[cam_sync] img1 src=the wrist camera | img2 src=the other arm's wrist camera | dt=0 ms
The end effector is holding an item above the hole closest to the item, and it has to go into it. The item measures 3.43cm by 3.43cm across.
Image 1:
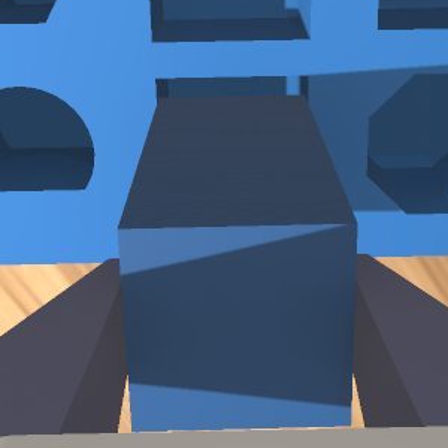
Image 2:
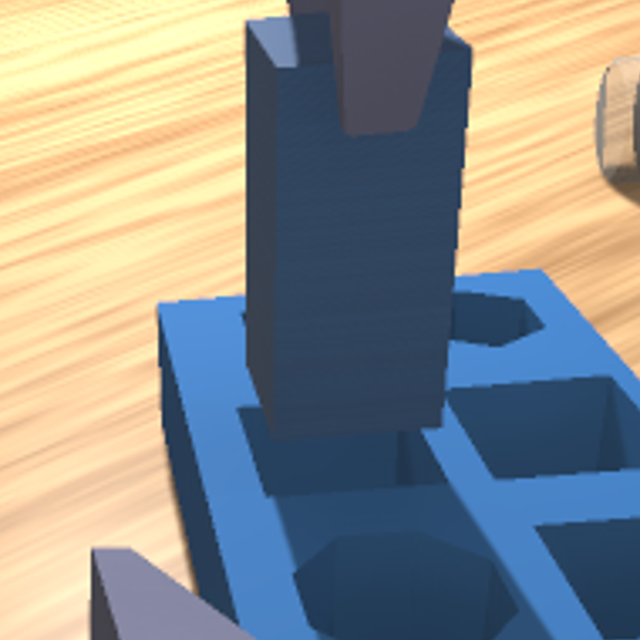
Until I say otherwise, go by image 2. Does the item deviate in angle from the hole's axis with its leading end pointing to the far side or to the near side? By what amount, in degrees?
far side, 0.4 degrees
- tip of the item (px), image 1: (233, 165)
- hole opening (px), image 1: (233, 149)
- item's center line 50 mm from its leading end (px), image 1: (236, 252)
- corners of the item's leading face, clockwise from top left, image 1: (158, 97), (304, 94), (303, 228), (165, 232)
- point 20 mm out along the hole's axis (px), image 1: (233, 175)
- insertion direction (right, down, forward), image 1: [-0.01, -0.32, 0.95]
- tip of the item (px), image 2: (338, 393)
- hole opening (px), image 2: (336, 442)
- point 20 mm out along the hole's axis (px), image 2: (339, 363)
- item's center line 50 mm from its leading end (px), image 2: (346, 175)
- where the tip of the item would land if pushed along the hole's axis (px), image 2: (336, 442)
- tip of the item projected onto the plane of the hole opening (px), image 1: (233, 149)
